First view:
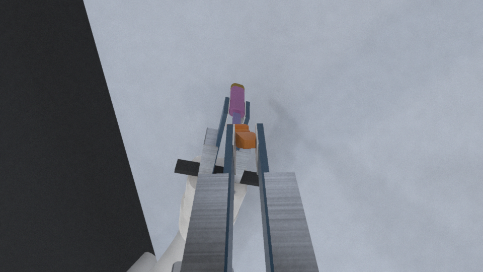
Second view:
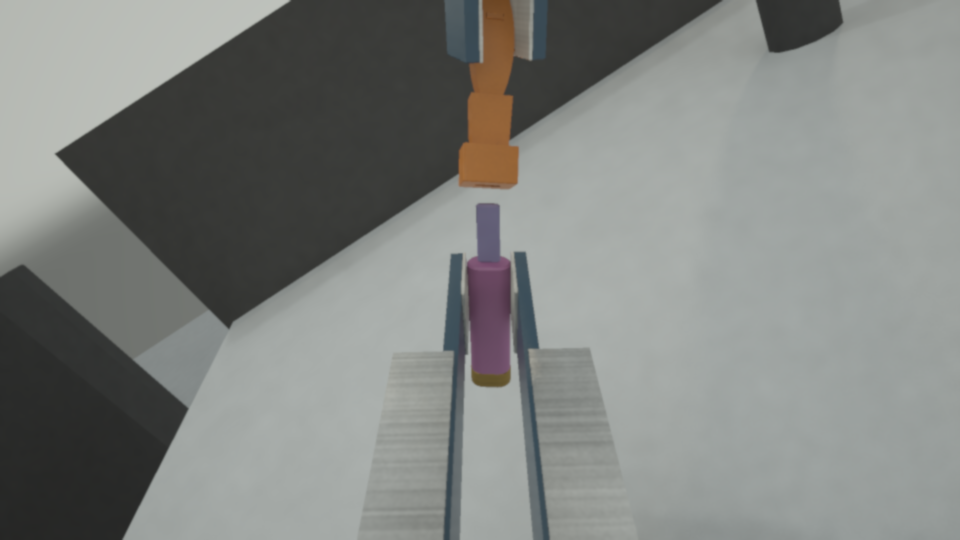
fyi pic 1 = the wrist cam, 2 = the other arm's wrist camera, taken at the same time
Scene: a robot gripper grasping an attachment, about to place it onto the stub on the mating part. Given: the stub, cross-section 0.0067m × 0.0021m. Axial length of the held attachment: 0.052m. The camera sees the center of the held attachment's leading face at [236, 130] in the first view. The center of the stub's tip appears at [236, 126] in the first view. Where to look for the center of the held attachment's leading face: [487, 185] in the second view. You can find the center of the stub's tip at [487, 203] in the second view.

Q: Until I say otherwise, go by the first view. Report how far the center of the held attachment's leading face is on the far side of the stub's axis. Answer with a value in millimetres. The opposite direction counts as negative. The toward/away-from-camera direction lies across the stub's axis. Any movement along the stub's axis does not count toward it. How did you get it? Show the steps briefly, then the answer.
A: The first view: leading end at [236, 130], stub at [236, 126]
The second view: leading end at [487, 185], stub at [487, 203]
Let g be the gap along the axis, d the offset away from the first view's camera, and s the offset to the right in the first view
s ≈ 0.0 mm
In the first view it looks 2.9 mm out along the axis: 0.58 g + 0.81 d = 2.9
In the second view it looks 4.8 mm out along the axis: 0.92 g - 0.38 d + 0.08 s = 4.8
Solving: g = 5.2 mm, d = -0.1 mm
Answer: -0.1
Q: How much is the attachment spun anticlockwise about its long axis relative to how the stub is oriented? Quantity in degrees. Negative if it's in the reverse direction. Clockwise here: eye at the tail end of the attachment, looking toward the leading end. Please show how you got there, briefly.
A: Across its leading end, its midline runs from [236, 137] to [236, 123]
Matched to the stub, that would run from [234, 137] to [238, 124]
So it's rolled about 14° anticlockwise
Answer: 14
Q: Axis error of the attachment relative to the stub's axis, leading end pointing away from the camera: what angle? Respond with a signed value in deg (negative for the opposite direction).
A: 29
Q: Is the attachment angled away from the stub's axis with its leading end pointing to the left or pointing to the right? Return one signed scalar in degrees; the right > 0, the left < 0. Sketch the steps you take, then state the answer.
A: Leading end at [236, 130]
50 mm back along its center line: [249, 143]
If it were straight, that would be at [234, 182]
The difference has a component of 12.7 px to the right
At about 1.79 px/mm, that's 12.7 / 1.79 = 7.1 mm
Its tail end leans asin(7.1 / 50) = 8° that way, so its leading end points to the left
Answer: -8
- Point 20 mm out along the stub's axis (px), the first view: [235, 143]
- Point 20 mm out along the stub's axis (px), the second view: [486, 130]
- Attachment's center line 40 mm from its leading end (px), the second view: [491, 36]
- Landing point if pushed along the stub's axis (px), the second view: [487, 203]
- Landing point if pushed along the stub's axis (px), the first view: [236, 126]
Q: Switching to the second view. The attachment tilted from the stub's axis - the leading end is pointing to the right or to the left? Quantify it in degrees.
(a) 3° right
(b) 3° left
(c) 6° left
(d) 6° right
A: b
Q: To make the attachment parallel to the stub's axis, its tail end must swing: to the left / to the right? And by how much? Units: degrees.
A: Left, 3°
